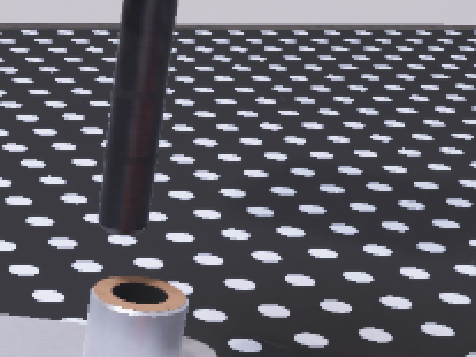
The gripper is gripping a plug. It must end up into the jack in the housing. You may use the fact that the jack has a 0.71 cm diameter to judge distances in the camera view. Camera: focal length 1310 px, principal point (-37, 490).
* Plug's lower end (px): (121, 230)
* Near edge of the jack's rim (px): (138, 304)
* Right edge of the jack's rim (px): (168, 297)
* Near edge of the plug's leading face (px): (121, 235)
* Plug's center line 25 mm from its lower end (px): (148, 20)
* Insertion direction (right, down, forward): [-0.06, 0.86, 0.51]
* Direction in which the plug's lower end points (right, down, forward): [-0.06, 0.88, 0.47]
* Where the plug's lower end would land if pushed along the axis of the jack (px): (115, 277)
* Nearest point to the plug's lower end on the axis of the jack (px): (146, 245)
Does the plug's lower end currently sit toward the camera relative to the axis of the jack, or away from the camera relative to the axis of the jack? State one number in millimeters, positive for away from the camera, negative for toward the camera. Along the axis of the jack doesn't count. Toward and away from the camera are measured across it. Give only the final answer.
5
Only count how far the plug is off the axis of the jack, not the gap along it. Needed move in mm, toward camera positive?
5 mm
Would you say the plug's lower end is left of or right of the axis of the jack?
Left
